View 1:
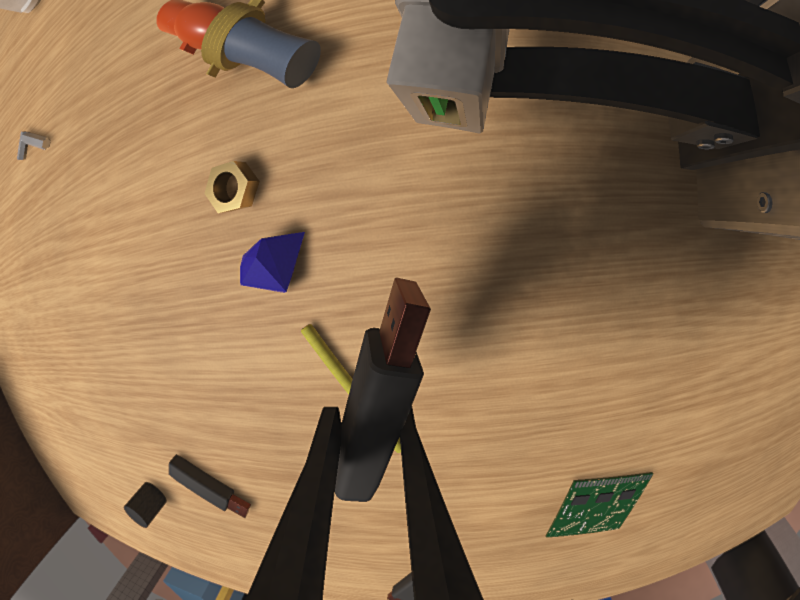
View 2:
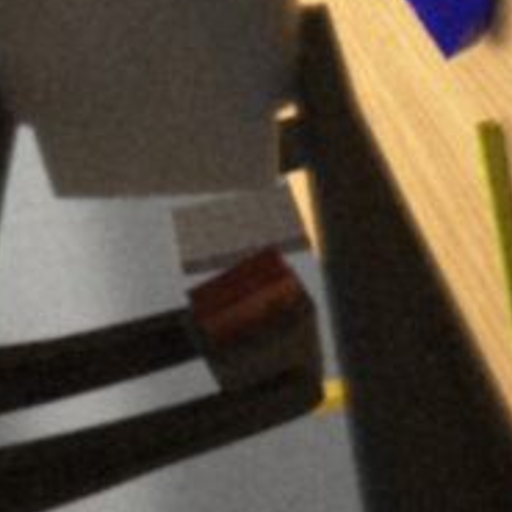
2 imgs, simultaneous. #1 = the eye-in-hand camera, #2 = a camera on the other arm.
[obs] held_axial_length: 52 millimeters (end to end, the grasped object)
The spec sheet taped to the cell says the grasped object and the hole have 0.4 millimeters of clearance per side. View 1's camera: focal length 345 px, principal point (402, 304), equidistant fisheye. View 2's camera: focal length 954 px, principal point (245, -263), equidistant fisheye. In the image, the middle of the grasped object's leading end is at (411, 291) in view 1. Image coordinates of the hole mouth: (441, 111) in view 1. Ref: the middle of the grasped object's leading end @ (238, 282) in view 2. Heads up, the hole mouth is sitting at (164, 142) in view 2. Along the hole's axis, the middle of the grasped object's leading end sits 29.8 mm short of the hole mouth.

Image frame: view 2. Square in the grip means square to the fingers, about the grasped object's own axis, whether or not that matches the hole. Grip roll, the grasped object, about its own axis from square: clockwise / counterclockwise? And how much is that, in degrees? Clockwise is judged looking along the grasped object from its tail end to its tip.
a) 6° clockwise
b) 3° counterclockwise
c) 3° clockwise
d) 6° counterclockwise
a
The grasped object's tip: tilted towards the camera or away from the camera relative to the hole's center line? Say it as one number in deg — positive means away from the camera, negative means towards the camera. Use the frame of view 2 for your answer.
-6
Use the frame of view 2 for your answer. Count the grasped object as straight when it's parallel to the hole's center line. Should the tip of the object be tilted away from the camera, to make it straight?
Yes
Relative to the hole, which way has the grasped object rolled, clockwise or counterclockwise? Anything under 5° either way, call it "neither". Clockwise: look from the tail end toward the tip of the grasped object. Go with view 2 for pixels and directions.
Clockwise
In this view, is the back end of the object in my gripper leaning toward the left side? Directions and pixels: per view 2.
No
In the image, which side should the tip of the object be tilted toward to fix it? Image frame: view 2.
Right
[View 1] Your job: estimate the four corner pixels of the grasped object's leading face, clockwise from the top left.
(394, 276), (417, 281), (432, 308), (405, 303)
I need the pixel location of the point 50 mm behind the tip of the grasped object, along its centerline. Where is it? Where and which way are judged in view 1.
(353, 473)
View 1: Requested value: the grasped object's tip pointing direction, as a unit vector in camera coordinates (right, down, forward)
[0.27, -0.89, -0.37]
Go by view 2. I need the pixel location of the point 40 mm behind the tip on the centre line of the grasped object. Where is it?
(267, 366)
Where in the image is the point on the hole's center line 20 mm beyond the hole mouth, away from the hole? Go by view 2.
(181, 245)
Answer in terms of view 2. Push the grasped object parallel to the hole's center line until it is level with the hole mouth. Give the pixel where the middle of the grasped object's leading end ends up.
(227, 139)
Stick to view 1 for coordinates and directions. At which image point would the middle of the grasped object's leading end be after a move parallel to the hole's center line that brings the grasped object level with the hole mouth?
(446, 122)
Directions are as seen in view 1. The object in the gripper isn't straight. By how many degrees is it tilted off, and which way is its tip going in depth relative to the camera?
6°, tip toward the camera
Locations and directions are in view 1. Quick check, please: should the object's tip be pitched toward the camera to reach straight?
No
